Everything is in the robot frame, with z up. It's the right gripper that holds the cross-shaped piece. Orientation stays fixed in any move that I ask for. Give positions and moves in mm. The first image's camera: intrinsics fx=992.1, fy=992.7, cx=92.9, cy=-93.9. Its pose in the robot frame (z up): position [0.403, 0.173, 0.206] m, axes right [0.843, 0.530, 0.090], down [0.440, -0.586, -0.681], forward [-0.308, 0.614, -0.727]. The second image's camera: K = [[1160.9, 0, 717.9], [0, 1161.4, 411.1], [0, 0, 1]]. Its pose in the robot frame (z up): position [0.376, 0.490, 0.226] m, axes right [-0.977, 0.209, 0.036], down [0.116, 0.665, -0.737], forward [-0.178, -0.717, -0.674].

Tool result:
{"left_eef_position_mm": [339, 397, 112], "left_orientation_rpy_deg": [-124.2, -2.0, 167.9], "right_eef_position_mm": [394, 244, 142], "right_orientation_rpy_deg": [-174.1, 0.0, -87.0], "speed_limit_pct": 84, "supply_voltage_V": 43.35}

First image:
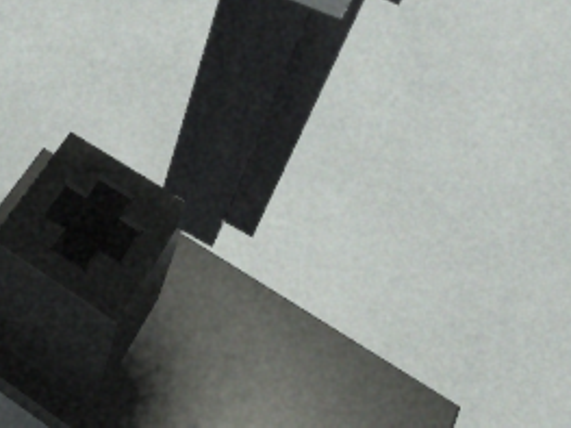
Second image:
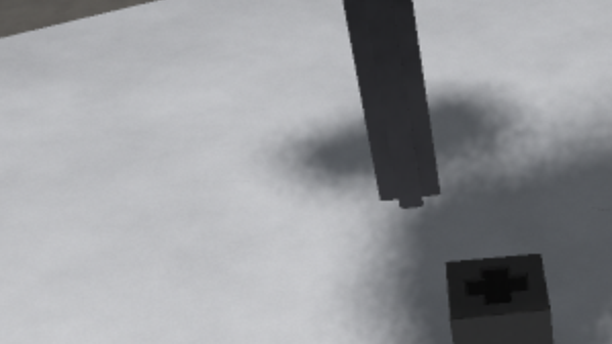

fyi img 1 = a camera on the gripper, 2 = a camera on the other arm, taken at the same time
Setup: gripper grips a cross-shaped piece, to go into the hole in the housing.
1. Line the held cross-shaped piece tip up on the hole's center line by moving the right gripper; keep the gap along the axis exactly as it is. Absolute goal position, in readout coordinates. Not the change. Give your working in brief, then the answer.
Now at [394, 244, 142]
Move by [-18, 0, 0]
x: 394 - 18 = 376
y: 244 + 0 = 244
z: 142 + 0 = 142
So: [376, 244, 142]
